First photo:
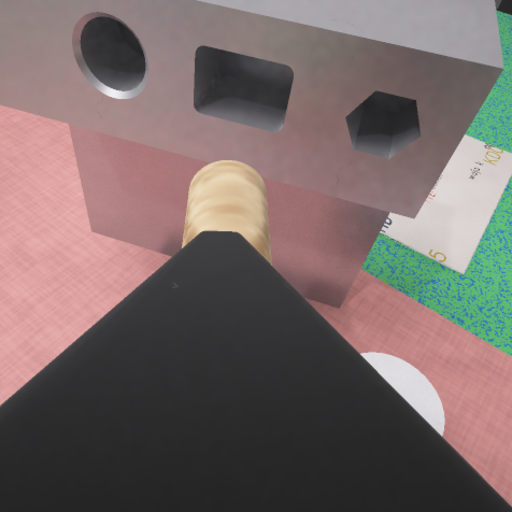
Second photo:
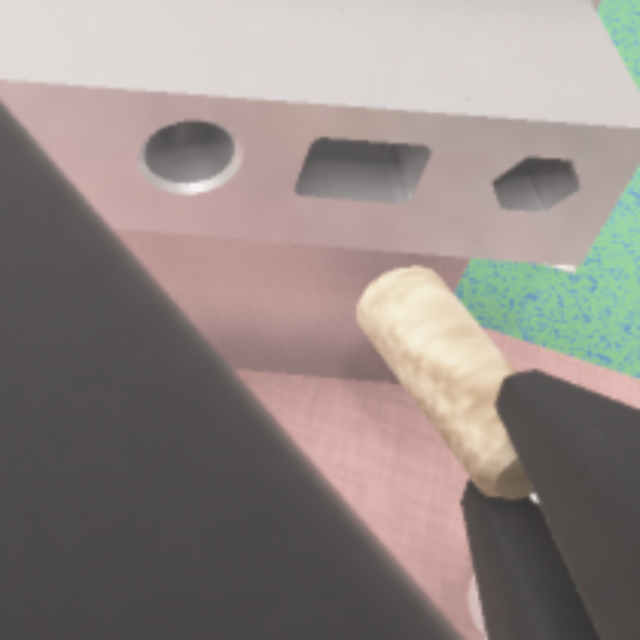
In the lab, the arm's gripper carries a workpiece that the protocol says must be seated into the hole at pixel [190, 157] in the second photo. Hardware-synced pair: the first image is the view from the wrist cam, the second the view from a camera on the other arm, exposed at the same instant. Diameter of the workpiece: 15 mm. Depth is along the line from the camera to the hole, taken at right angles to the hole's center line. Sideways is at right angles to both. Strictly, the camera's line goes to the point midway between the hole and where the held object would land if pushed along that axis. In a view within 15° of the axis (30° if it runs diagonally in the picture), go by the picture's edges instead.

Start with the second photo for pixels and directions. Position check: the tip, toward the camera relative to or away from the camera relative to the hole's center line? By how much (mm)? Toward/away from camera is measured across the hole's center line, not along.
22.0 mm away

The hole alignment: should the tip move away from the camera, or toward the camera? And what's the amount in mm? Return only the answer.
22.0 mm toward

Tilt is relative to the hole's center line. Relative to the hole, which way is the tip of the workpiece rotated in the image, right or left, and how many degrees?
Left, 18 degrees

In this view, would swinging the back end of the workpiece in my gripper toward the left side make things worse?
No

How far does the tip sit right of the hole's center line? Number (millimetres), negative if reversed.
26.9

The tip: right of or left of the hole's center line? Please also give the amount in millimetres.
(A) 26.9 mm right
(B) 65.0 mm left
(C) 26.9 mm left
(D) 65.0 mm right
A
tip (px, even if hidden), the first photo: (227, 189)
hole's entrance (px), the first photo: (110, 58)
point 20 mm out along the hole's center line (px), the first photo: (60, 105)
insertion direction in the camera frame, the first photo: [0.32, -0.74, 0.59]
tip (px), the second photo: (393, 293)
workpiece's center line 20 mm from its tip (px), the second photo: (462, 383)
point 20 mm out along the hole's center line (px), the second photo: (204, 244)
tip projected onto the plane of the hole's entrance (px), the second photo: (369, 213)
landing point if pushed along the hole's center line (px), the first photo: (252, 139)
